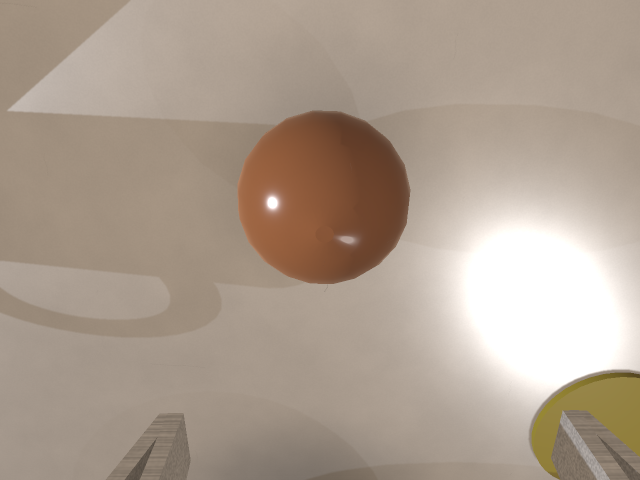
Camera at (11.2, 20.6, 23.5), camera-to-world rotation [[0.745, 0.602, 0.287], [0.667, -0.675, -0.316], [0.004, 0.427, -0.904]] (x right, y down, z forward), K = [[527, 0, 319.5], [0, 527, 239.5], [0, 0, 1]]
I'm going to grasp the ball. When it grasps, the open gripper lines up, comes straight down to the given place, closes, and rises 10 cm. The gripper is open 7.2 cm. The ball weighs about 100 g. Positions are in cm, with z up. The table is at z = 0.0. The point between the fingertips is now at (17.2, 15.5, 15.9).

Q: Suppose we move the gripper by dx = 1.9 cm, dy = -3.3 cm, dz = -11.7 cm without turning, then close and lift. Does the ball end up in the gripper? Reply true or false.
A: false

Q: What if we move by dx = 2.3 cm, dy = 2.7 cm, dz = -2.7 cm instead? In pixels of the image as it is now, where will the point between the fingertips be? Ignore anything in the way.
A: (510, 331)

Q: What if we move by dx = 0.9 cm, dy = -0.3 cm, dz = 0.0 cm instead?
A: (392, 465)

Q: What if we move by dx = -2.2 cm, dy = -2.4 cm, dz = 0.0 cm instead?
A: (207, 447)
